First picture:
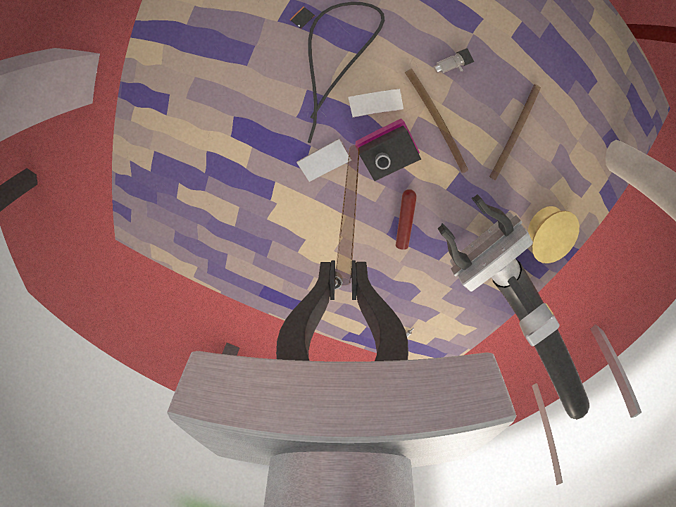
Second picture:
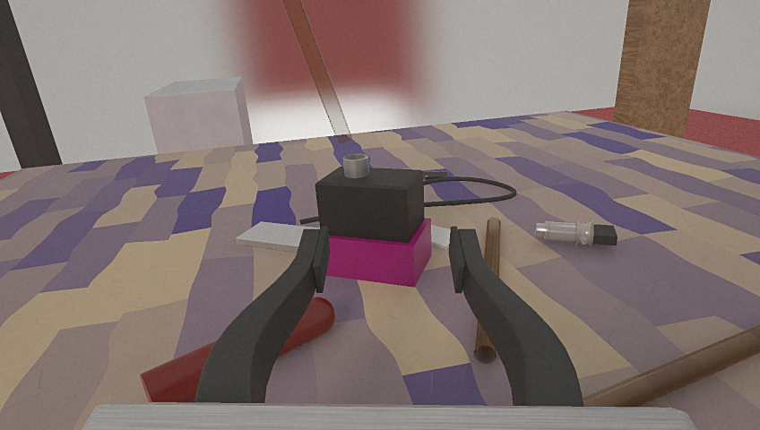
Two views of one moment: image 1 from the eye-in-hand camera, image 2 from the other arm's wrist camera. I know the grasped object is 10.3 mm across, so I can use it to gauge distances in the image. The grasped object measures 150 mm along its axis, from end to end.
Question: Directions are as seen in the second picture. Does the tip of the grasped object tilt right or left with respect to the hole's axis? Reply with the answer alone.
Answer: Right
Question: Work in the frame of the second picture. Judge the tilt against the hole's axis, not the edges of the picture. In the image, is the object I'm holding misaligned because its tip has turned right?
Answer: Yes
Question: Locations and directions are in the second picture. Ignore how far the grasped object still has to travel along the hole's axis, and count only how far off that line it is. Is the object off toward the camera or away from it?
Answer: away
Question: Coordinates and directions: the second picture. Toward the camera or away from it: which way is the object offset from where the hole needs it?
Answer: Away
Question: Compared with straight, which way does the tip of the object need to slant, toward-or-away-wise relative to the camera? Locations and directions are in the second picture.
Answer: Toward the camera
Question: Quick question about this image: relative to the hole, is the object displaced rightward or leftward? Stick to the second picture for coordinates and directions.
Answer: It's displaced leftward.
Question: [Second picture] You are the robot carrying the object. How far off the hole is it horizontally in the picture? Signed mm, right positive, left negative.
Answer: -5.8 mm
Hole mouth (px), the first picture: x=383, y=162
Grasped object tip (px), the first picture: x=354, y=149
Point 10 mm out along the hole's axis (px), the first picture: x=383, y=165
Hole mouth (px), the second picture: x=355, y=156
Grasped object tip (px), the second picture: x=344, y=139
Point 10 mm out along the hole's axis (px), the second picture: x=354, y=140
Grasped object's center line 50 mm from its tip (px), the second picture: x=317, y=67
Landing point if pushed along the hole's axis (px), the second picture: x=345, y=145
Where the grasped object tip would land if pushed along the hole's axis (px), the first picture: x=354, y=148
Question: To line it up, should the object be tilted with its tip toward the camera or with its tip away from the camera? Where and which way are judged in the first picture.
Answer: Tilt it 18° with its tip away from the camera.
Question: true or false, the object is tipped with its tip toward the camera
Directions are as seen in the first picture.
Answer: true
